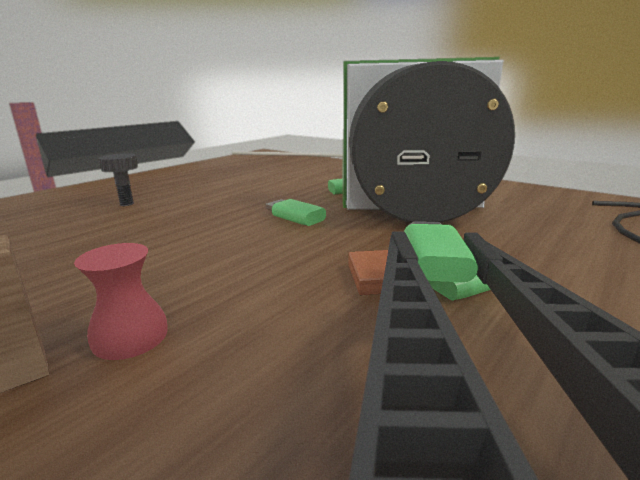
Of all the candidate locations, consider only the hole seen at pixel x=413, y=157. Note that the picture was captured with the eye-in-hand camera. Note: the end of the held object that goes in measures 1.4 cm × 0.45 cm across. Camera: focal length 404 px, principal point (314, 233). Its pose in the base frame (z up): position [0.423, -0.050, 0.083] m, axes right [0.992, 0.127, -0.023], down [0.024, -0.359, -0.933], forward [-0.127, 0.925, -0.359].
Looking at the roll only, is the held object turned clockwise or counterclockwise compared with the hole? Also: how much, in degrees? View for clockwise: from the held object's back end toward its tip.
2 degrees clockwise

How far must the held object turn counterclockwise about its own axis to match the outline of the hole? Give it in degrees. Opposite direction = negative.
2

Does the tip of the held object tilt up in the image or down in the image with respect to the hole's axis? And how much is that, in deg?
1 degree down

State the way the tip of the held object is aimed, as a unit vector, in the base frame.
[-0.02, 1.00, -0.02]

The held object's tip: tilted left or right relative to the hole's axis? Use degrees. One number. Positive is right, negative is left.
5

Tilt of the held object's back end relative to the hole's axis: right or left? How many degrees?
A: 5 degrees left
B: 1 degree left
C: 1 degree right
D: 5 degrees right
A

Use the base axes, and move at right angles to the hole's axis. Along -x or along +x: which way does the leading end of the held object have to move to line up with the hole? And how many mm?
7.9 mm +x

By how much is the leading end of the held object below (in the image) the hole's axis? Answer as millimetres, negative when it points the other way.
14.8

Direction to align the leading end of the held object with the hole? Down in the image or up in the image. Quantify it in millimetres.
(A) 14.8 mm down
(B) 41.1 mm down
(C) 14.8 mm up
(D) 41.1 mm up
C

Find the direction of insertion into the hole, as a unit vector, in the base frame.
[-0.10, 0.99, 0.00]

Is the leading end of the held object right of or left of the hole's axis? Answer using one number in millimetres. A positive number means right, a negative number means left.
-7.6

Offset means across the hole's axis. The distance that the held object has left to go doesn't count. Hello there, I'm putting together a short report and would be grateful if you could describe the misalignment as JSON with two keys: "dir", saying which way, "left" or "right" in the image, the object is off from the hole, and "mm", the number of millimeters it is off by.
{"dir": "left", "mm": 7.6}

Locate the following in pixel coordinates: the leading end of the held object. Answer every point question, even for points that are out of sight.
(426, 227)

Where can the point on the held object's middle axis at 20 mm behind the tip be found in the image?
(435, 245)

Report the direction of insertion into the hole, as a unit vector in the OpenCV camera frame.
[0.02, -0.36, 0.93]

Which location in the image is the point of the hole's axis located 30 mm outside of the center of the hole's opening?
(426, 169)

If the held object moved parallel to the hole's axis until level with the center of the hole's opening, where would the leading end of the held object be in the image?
(397, 184)
